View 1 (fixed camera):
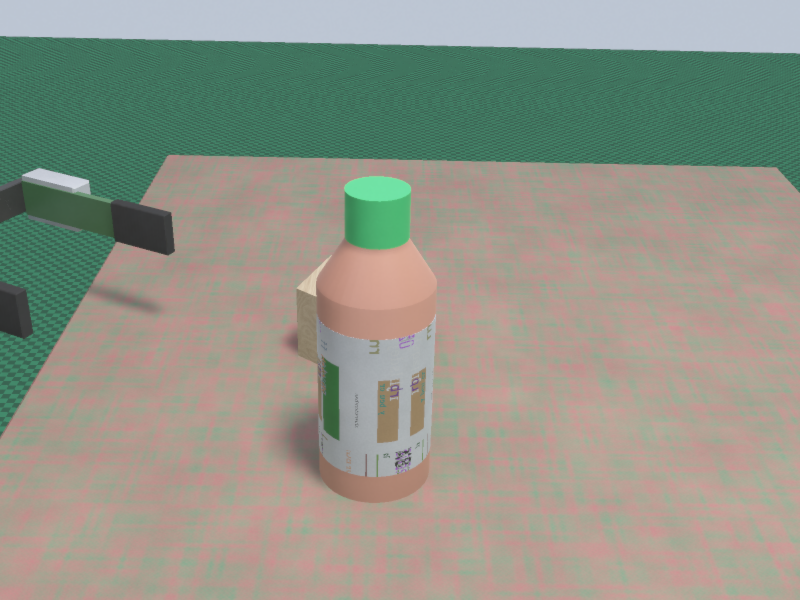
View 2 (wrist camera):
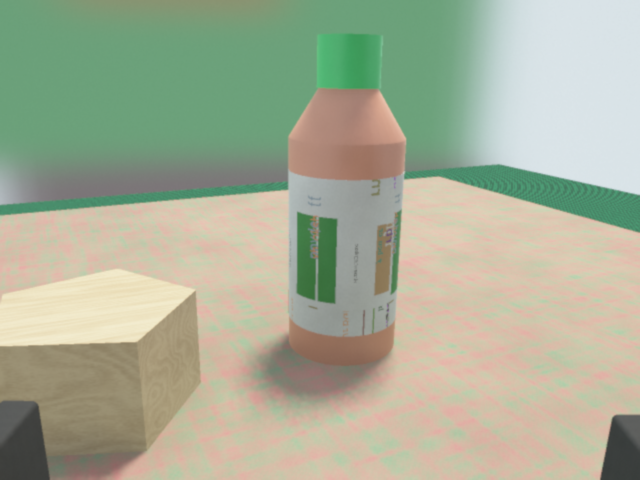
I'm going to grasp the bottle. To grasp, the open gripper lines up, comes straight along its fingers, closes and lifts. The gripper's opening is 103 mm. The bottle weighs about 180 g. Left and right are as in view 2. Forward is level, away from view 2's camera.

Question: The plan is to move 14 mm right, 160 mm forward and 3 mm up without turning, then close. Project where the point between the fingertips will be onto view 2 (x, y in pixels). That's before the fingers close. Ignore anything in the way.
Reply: (352, 222)

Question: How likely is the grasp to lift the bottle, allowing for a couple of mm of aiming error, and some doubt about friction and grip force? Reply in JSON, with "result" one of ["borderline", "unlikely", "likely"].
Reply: {"result": "borderline"}

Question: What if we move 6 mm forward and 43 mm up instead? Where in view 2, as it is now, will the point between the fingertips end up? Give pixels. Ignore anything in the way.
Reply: (326, 234)

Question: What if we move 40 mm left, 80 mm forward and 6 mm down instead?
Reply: (199, 311)

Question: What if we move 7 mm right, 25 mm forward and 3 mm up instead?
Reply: (354, 377)

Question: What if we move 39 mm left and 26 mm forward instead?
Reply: (151, 386)
